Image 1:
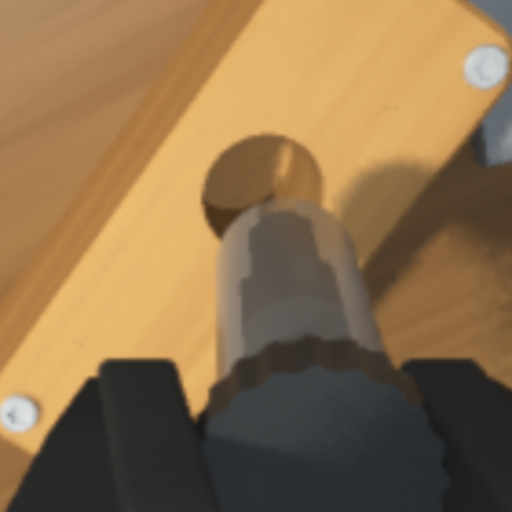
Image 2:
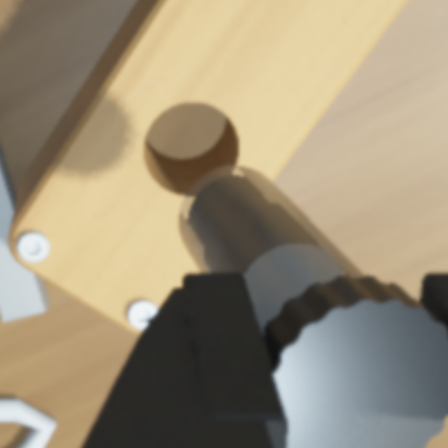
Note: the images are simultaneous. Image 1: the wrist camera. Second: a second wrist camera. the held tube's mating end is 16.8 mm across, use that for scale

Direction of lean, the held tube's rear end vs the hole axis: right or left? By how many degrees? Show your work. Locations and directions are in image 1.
Tip at (284, 263)
50 mm back along its center line: (309, 430)
If it were straight, that would be at (386, 425)
The difference has a component of 75.8 px left
At about 11.17 px/mm, that's 75.8 / 11.17 = 6.8 mm
Its rear end leans asin(6.8 / 50) = 8° that way, so its tip points right
Final answer: Left, 8°
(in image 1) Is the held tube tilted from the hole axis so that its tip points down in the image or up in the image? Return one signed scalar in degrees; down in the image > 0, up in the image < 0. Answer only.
-1
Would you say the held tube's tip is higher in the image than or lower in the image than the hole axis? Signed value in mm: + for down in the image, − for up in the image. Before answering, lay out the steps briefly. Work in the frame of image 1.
Tip at (284, 263), hole at (262, 195)
Gap along the axis ≈ 37.0 mm
Pushed straight in, it lands at (239, 190)
Its miss has a component of 4.9 px up in the image
Scale that way ≈ 6.74 px/mm
Offset = 4.9 / 6.74 = 0.7 mm
Final answer: -0.7
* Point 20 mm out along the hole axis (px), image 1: (287, 231)
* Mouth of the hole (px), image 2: (191, 150)
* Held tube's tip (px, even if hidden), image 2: (229, 216)
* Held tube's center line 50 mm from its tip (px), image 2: (332, 349)
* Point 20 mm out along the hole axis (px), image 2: (199, 180)
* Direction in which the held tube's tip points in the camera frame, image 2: [-0.14, -0.41, 0.90]
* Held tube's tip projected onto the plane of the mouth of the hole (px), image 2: (210, 153)
